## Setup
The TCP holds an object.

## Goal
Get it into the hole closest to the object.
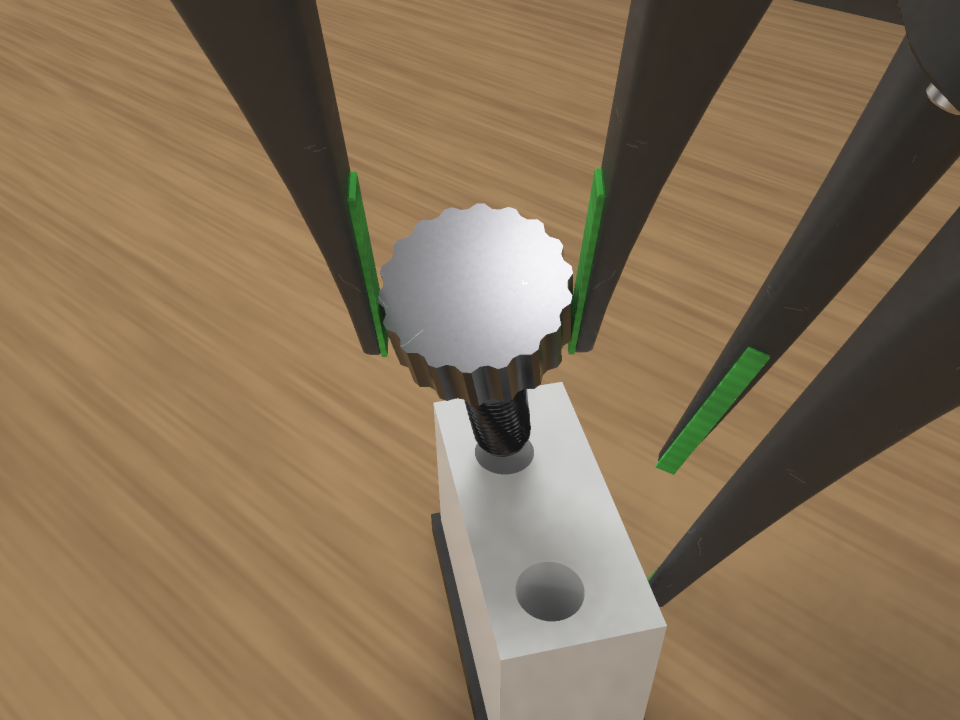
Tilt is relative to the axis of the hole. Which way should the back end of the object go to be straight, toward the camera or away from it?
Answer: Away from the camera, by 21.5°.
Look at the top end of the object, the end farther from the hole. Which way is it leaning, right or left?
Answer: Left
